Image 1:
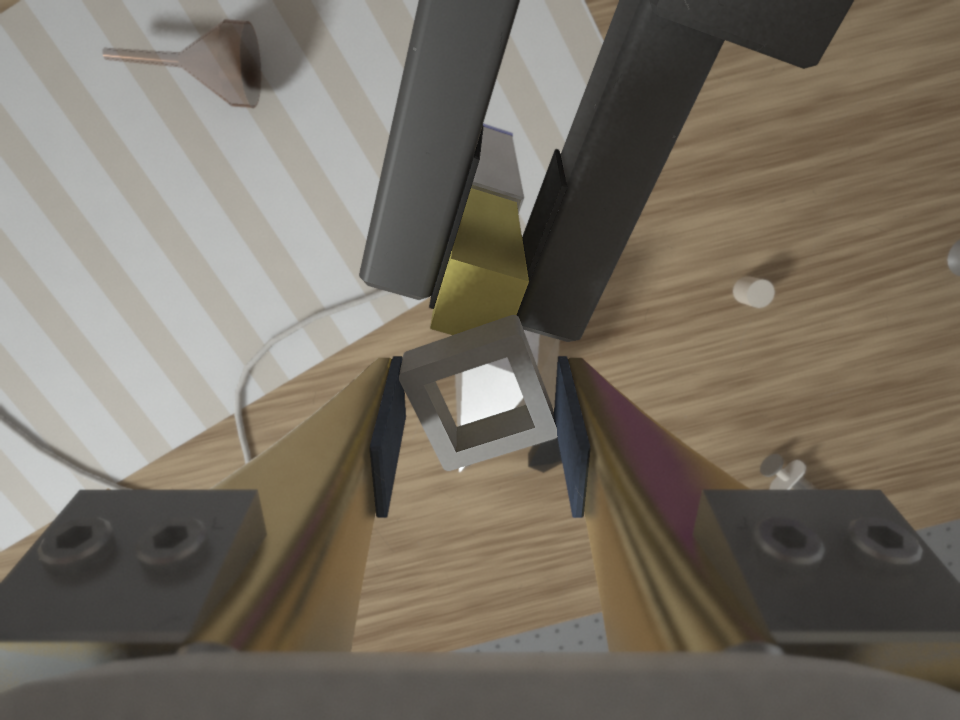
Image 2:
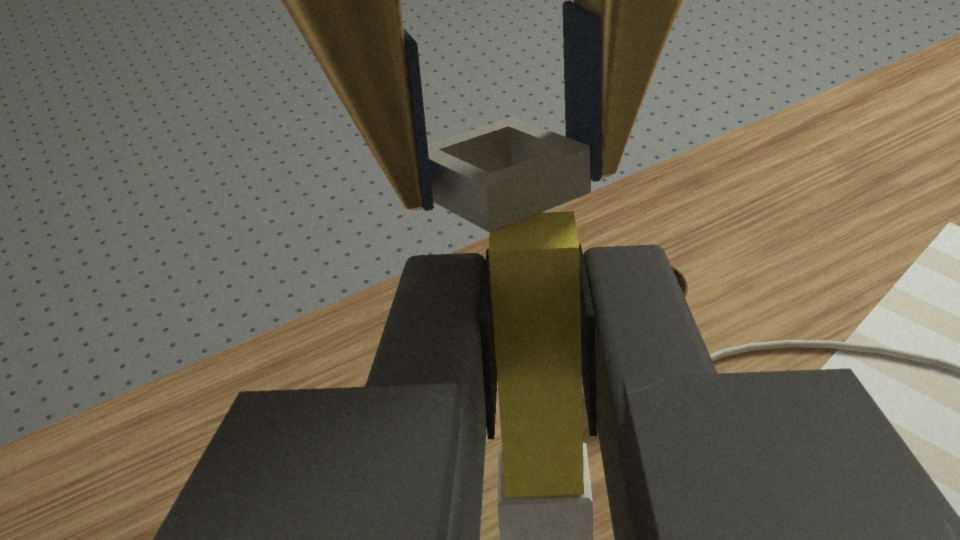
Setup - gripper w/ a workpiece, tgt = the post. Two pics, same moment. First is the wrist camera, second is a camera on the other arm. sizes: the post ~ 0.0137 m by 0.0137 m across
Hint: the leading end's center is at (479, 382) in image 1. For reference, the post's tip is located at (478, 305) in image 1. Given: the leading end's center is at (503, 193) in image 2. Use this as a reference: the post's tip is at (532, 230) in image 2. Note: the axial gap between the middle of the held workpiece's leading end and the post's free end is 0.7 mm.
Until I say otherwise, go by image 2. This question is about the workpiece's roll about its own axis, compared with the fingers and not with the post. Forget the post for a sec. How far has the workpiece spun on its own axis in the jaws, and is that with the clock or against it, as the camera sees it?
20.4 degrees against the clock
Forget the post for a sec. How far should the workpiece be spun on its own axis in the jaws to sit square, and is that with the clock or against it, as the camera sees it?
20.4 degrees with the clock
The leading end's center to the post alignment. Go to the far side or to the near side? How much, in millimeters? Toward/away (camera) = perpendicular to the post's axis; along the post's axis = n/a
near side, 15 mm
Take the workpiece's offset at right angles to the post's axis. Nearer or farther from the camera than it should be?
farther
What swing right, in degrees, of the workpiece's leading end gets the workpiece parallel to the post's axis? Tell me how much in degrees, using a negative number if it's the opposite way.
-0.7
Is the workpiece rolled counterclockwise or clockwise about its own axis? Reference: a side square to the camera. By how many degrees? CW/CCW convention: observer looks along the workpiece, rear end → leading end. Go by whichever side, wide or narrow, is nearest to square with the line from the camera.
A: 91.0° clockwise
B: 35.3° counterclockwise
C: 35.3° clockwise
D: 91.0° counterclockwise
B
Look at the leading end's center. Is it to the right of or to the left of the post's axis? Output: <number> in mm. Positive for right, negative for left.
-5
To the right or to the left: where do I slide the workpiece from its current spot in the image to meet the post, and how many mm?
To the right, 5 mm
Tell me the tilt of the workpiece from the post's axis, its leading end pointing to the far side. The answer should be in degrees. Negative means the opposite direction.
1.9
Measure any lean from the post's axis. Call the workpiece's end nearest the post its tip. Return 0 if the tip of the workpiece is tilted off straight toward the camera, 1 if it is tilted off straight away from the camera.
1
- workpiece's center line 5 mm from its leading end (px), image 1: (480, 397)
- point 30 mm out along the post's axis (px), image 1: (475, 402)
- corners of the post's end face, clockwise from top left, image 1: (450, 258), (528, 281), (503, 349), (429, 329)
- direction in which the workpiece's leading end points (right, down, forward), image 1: [-0.01, -0.47, 0.88]
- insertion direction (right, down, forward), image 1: [0.01, -0.50, 0.87]
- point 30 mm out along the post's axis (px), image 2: (524, 39)
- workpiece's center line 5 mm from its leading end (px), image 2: (501, 166)
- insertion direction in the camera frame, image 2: [0.06, 0.89, 0.45]
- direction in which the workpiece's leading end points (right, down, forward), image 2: [0.08, 0.87, 0.48]
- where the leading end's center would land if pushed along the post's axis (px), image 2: (503, 196)
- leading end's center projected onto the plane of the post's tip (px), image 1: (480, 380)
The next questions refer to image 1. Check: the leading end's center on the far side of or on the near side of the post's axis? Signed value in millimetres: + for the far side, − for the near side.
15
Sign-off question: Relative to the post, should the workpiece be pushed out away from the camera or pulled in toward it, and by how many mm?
In toward the camera, 15 mm
